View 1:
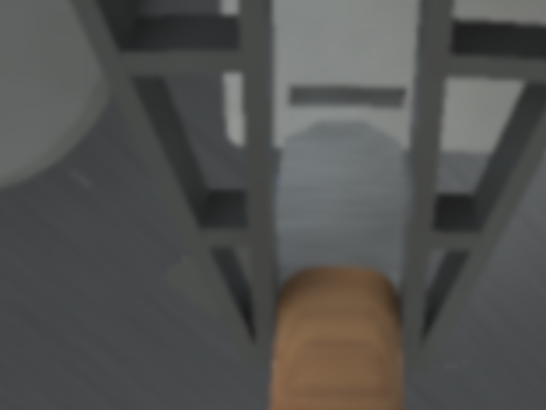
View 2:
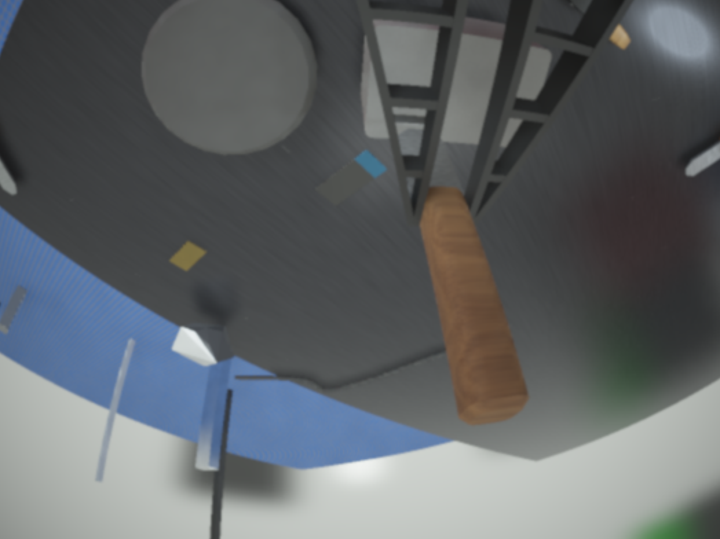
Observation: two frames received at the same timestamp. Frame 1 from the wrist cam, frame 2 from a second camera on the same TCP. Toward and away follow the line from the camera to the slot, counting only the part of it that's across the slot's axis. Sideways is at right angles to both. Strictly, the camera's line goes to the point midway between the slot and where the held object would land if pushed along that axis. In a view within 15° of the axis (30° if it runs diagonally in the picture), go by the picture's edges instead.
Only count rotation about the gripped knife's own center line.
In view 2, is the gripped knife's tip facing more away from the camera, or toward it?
Away

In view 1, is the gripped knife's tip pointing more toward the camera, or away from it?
Away
